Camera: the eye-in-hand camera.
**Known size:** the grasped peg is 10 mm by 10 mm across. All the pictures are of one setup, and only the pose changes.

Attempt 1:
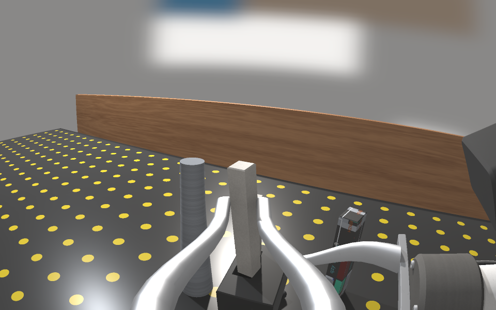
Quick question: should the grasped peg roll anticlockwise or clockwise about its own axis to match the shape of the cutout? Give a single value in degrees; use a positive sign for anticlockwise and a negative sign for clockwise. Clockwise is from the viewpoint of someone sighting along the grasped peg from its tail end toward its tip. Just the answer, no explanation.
13
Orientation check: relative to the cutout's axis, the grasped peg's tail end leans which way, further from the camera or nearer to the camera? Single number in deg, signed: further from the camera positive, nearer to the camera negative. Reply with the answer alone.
3
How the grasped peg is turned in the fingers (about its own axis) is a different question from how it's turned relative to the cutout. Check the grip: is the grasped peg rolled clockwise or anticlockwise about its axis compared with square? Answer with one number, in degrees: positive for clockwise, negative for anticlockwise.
31
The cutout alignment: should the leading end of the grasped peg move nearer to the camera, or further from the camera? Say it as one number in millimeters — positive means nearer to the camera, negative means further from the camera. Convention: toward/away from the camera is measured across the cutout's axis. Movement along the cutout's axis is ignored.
-0.9
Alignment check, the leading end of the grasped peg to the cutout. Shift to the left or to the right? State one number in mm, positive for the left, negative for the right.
3.0
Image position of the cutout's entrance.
[244, 269]

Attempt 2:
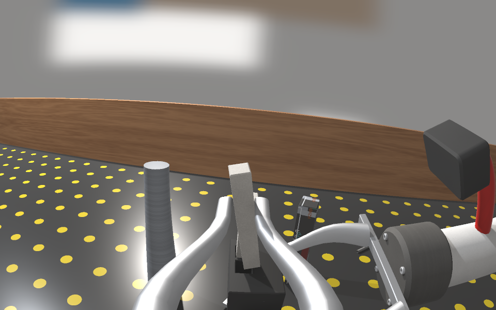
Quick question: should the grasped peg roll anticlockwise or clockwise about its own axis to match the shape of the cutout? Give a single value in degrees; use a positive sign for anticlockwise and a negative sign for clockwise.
-6
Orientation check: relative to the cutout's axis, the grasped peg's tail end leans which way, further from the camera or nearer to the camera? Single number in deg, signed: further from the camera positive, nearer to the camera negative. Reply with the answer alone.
-6
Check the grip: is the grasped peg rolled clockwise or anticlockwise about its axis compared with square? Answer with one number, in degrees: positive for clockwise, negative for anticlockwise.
-9
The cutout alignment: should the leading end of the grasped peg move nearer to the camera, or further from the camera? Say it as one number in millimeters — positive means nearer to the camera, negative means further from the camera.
0.9
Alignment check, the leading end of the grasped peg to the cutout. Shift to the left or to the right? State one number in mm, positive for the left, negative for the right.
3.8
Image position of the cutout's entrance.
[244, 266]

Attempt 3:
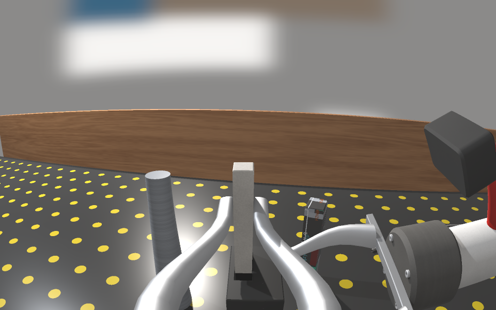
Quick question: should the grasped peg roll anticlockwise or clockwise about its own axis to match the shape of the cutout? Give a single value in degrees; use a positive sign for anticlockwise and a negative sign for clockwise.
0
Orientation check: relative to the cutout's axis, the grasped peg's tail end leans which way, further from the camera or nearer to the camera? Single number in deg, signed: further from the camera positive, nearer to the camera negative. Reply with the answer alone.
0
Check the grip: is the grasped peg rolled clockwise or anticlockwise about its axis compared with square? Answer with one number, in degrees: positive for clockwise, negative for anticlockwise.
0
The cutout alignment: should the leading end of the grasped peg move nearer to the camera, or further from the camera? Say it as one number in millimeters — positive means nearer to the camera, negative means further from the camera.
0.0
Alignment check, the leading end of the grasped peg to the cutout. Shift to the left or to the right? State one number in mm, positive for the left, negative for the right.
0.0
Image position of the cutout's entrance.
[243, 273]

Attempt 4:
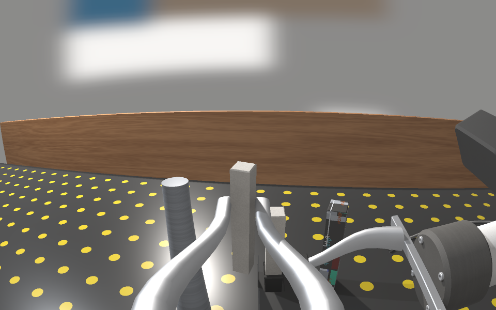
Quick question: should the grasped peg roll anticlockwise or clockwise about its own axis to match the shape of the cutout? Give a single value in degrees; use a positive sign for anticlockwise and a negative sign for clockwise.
19
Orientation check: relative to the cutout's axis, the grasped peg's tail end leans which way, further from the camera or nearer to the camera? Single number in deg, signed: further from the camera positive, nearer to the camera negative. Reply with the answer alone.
0
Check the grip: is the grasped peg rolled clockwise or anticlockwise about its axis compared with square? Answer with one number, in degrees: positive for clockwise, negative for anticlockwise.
19
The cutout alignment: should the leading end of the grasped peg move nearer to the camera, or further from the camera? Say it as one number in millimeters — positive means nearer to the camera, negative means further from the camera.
10.2
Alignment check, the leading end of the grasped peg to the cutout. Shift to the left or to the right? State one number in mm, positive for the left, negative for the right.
-18.4
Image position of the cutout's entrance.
[274, 284]

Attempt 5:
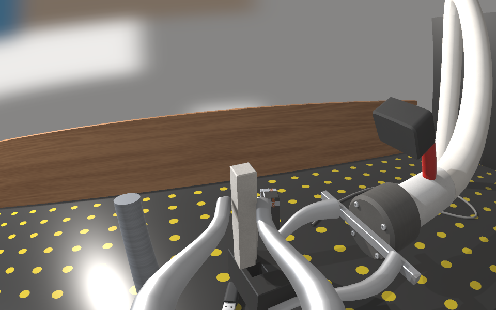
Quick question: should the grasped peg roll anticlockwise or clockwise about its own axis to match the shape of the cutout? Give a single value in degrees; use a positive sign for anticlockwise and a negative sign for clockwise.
4
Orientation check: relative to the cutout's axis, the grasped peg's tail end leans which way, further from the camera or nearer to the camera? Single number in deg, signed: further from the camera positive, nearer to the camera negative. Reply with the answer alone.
-6
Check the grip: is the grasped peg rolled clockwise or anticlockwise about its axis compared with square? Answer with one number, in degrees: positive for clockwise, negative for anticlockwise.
-23
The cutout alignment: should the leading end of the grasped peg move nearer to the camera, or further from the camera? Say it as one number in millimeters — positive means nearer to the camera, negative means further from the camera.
-5.4
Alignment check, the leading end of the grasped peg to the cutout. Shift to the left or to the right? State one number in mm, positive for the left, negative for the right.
-7.4
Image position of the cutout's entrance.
[256, 268]

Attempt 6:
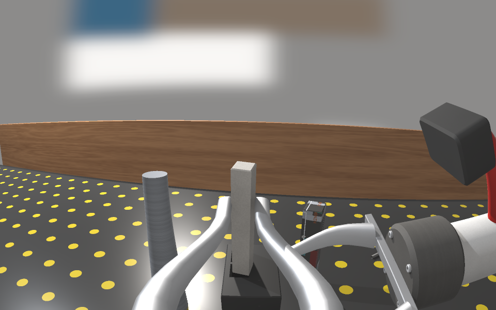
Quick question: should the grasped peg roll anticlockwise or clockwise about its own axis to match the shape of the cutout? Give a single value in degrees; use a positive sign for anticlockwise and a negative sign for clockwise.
14
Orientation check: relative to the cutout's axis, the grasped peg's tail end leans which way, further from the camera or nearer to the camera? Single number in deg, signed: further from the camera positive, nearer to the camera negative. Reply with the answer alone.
-2
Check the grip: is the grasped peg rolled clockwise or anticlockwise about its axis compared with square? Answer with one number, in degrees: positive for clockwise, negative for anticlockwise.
14
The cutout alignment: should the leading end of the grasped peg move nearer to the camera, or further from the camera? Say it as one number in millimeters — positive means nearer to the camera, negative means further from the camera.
1.0
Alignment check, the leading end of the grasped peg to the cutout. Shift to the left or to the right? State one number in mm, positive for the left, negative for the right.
1.9
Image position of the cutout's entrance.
[239, 270]
